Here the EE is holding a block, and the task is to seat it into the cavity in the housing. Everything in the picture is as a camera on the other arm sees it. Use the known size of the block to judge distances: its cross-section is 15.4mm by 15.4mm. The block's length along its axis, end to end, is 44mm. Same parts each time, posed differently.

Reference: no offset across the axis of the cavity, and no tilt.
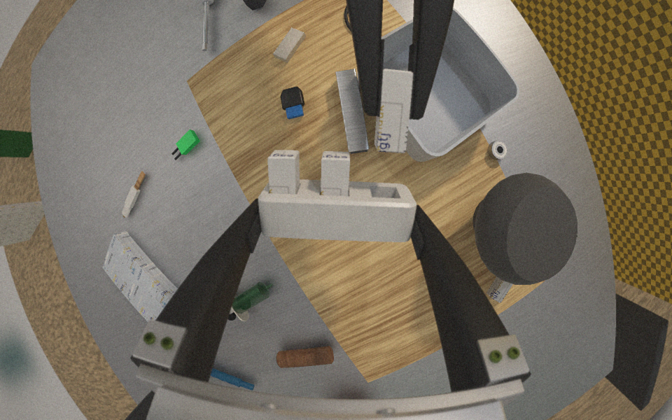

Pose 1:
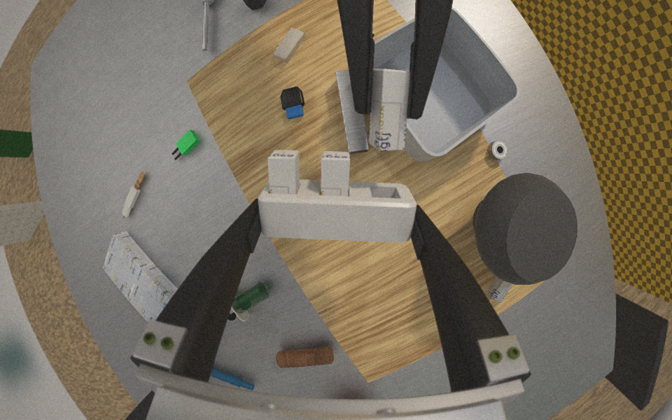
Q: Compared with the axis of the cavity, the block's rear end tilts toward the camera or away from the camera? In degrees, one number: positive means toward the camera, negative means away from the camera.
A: 2.1
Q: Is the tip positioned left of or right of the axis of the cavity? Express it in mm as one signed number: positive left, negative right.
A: 1.9
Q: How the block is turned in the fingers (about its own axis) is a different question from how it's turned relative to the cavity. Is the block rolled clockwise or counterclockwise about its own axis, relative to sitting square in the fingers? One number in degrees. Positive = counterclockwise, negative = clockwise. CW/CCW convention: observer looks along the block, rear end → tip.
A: 25.4
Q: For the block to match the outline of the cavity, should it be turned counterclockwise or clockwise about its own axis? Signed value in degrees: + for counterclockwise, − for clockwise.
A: -15.5
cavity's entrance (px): x=384, y=192

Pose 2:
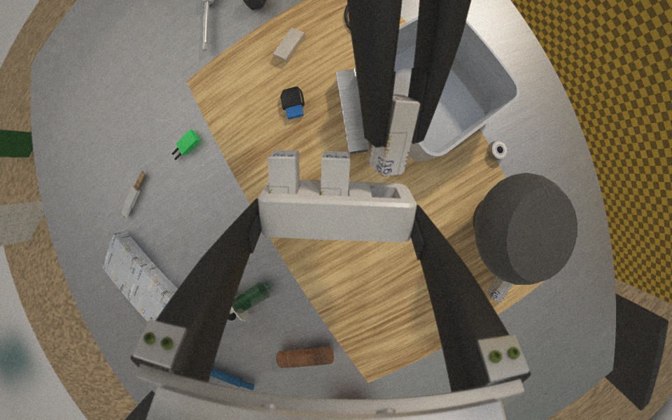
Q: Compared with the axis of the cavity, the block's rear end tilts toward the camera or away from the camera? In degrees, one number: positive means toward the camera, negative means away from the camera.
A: 8.2
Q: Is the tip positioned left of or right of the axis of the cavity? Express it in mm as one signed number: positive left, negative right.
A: 0.8
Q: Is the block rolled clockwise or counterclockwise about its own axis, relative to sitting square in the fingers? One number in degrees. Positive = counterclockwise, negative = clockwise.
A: -0.4
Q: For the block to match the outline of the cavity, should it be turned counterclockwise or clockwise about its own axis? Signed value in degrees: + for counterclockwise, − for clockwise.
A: -22.7
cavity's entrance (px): x=384, y=192

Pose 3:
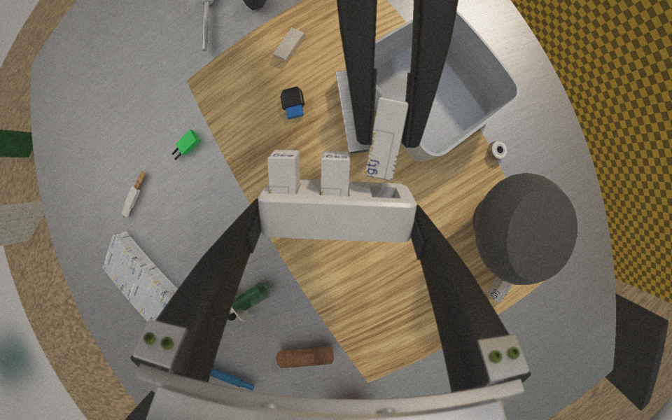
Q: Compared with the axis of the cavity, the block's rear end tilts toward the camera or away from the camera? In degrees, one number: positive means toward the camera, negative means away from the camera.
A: -1.4
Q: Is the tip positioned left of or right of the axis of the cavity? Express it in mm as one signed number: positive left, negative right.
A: 4.7
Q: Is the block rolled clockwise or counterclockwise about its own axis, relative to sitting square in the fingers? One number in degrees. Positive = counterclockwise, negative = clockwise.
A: -8.4
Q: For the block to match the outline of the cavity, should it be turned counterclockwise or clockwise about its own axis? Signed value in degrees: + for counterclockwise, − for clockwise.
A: 8.4
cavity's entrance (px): x=384, y=192

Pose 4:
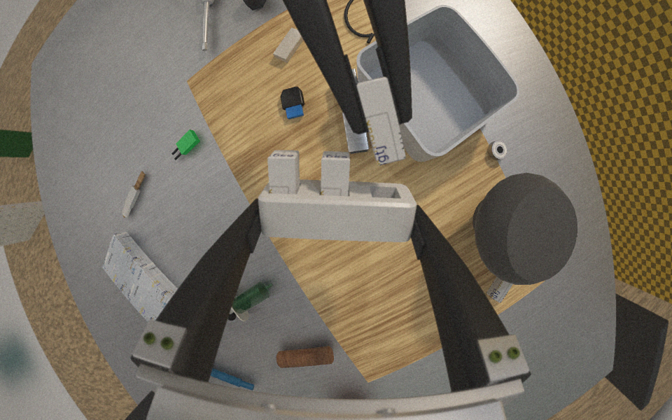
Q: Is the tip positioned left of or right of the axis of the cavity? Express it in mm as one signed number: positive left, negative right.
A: -0.9
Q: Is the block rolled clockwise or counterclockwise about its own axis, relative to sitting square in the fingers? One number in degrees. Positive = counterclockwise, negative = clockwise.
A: 0.0
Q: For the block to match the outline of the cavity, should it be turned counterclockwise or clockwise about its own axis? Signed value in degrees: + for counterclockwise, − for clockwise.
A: 0.0
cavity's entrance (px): x=384, y=192

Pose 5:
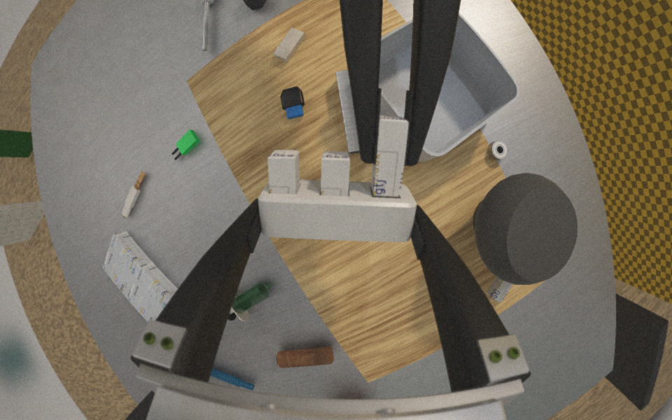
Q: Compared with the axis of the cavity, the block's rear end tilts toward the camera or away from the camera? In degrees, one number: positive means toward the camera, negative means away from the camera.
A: 0.2
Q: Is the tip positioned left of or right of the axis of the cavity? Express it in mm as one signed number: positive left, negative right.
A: -0.1
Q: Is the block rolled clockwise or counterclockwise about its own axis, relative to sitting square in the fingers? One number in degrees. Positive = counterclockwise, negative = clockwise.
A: 0.0
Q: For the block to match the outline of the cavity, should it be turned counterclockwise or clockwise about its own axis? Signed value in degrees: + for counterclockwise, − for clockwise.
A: 0.0
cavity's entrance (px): x=384, y=192

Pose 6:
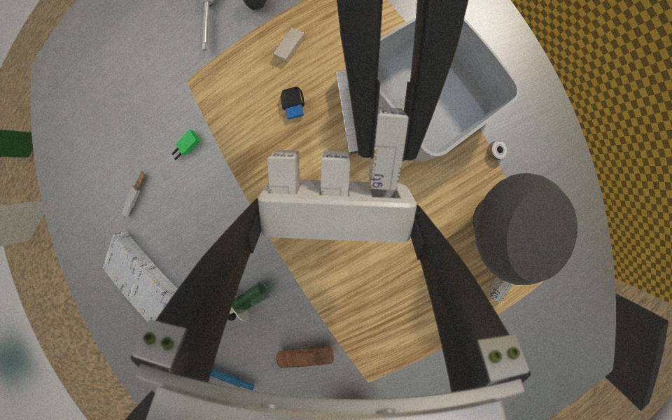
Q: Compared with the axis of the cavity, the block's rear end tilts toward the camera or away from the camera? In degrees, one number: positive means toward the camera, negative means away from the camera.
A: 9.1
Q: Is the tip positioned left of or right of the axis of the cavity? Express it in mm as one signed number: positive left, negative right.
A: 2.0
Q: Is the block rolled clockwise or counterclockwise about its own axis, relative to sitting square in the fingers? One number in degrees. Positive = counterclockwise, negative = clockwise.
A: 0.0
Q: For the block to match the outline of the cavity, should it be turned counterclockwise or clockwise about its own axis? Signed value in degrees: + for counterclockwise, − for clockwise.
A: 0.0
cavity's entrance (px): x=384, y=192

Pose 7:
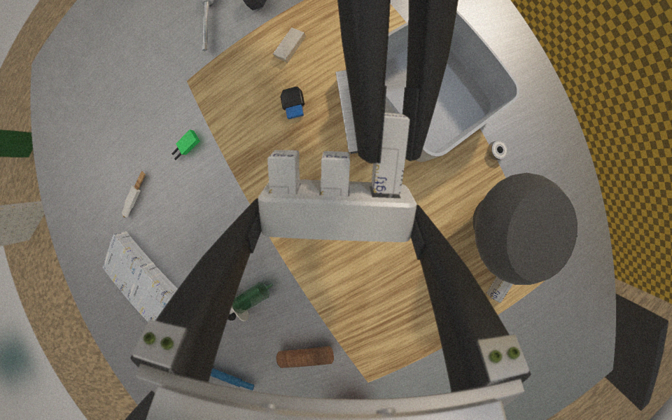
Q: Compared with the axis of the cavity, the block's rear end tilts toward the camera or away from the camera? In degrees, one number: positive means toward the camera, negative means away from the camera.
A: 0.1
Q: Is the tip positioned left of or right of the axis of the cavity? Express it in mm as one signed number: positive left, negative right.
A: -0.2
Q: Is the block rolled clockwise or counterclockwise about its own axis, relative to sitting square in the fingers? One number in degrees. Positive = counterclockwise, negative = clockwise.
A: -23.8
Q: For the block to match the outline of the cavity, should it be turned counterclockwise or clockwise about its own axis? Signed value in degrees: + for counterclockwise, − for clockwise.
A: 0.0
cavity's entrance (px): x=384, y=192
